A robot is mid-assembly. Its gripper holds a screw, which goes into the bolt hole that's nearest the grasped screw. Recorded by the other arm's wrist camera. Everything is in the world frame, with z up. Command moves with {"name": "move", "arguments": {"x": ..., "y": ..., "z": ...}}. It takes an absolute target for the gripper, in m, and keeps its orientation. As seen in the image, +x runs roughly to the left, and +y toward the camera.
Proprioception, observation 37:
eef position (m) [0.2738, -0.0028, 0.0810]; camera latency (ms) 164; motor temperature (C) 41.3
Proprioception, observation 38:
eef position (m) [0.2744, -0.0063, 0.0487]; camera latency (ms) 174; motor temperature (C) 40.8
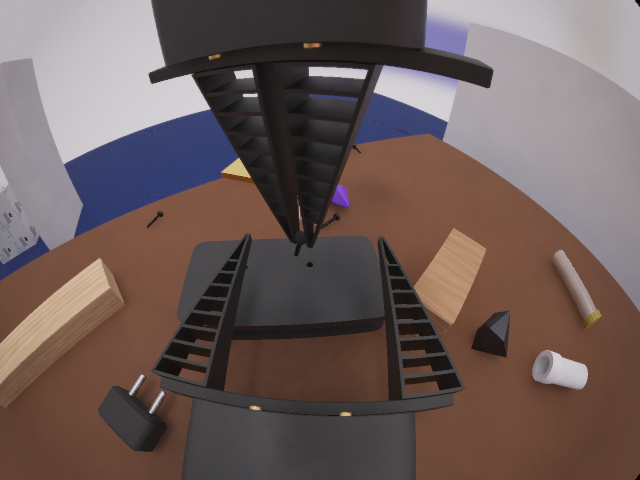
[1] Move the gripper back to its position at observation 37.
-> {"name": "move", "arguments": {"x": 0.2738, "y": -0.0028, "z": 0.0810}}
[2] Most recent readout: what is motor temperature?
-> 40.8 C
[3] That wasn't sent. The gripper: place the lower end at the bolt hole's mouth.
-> {"name": "move", "arguments": {"x": 0.2648, "y": -0.0138, "z": 0.0294}}
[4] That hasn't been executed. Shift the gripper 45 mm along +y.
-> {"name": "move", "arguments": {"x": 0.2744, "y": 0.0387, "z": 0.0487}}
